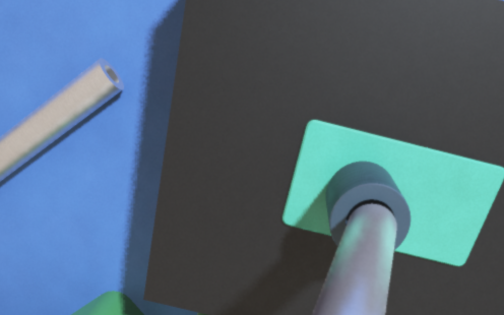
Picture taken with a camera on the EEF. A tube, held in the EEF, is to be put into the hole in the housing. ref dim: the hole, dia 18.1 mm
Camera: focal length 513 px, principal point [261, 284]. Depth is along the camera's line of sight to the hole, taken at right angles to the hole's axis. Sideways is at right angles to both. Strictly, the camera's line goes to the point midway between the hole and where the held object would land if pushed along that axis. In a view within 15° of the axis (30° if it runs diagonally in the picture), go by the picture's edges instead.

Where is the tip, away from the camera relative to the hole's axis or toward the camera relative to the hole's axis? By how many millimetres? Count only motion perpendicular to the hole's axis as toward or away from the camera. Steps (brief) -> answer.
Tip at [371, 227], hole at [370, 223]
Gap along the axis ≈ 4.7 mm
Pushed straight in, it lands at [370, 222]
Its miss has a component of 0.1 px toward the camera
Scale that way ≈ 2.53 px/mm
Offset = 0.1 / 2.53 = 0.0 mm
Answer: 0.0 mm
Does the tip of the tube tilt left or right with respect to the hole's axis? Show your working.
Tip at [371, 227]
50 mm back along its center line: [355, 289]
If it were straight, that would be at [394, 291]
The difference has a component of 35.7 px left
At about 3.71 px/mm, that's 35.7 / 3.71 = 9.6 mm
Its back end leans asin(9.6 / 50) = 11° that way, so its tip points right
Answer: right
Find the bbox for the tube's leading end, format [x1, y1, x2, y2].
[347, 204, 396, 249]
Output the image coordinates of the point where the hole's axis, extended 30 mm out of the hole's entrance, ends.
[381, 255]
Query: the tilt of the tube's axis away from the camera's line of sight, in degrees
20°
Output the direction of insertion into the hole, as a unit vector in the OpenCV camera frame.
[0.07, -0.45, 0.89]
